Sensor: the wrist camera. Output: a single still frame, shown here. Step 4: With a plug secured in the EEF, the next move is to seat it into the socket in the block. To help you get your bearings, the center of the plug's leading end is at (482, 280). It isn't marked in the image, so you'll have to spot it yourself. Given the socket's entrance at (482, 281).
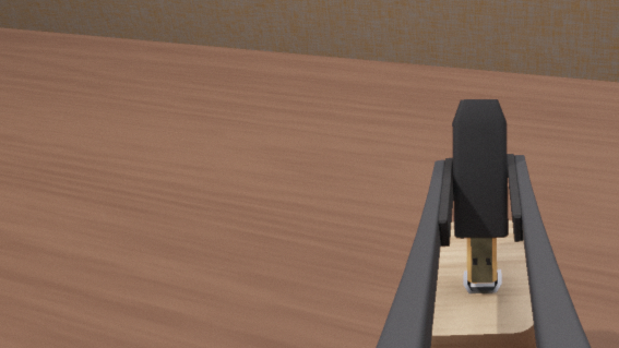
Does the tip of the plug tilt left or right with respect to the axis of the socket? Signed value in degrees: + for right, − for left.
-2
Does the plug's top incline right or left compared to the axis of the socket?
right
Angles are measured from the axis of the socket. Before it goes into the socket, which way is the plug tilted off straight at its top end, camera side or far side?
Far side
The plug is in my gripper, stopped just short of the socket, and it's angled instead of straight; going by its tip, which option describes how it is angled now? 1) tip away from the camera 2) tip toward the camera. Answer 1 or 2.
2
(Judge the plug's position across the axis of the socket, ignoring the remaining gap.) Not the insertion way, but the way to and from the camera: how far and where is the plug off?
3 mm too close to the camera
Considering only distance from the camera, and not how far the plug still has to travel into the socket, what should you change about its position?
Move it farther from the camera
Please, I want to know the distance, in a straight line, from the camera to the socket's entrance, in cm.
17.6 cm
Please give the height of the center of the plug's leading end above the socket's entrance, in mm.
3 mm
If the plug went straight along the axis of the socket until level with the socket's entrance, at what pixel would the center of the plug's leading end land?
(482, 288)
